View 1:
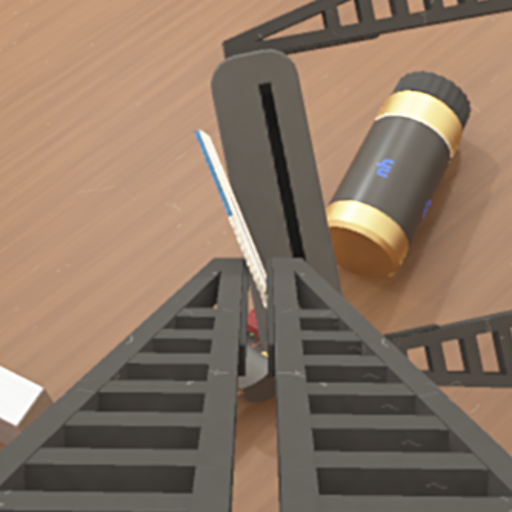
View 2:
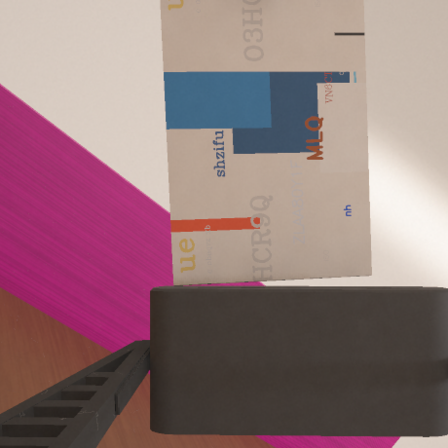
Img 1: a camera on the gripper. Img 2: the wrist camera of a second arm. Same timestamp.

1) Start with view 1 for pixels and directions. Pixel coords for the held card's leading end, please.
(250, 242)
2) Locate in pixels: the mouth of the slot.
(287, 197)
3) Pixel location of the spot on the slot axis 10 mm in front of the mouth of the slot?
(286, 198)
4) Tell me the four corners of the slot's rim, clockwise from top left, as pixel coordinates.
(258, 84), (270, 81), (316, 311), (303, 314)
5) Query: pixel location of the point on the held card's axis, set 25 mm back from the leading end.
(252, 251)
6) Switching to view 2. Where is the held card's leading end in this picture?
(274, 280)
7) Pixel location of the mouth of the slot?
(307, 288)
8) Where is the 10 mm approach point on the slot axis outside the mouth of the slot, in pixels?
(307, 248)
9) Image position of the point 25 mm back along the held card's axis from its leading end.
(271, 187)
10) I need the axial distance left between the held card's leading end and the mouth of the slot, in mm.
1.5
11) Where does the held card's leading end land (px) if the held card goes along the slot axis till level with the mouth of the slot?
(274, 286)
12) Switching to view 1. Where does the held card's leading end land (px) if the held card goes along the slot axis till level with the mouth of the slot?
(250, 241)
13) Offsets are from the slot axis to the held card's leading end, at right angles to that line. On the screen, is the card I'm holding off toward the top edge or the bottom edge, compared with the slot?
bottom
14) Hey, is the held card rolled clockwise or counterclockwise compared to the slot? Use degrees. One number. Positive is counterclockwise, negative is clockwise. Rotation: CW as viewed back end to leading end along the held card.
+11
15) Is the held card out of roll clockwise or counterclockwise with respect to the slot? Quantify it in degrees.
11 degrees counterclockwise
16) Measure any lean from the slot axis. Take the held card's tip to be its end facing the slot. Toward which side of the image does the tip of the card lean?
Left
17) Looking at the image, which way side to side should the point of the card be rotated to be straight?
Right
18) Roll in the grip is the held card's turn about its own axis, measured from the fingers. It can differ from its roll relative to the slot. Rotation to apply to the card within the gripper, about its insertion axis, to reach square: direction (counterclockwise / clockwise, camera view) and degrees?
clockwise, 23°
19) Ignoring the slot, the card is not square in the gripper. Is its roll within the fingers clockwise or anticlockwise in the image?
Anticlockwise
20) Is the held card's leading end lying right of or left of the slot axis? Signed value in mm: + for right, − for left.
-8.8
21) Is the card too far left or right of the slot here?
left
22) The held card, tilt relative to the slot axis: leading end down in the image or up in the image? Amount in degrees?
2 degrees up
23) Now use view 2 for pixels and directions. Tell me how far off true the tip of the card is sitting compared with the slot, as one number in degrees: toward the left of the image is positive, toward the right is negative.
-2°
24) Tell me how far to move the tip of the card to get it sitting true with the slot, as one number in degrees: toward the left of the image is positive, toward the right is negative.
2°
